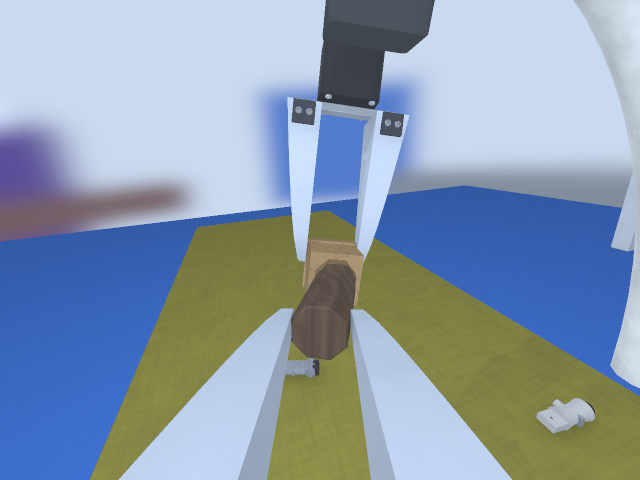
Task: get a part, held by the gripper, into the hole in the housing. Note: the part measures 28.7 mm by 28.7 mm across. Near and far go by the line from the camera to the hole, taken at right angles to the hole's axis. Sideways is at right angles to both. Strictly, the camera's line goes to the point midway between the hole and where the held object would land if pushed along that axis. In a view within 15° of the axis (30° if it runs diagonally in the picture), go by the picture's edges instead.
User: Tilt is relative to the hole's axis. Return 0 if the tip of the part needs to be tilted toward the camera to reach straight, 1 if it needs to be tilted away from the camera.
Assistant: 0

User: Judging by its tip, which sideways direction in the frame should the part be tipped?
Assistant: Left

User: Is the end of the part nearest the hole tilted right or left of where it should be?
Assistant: right
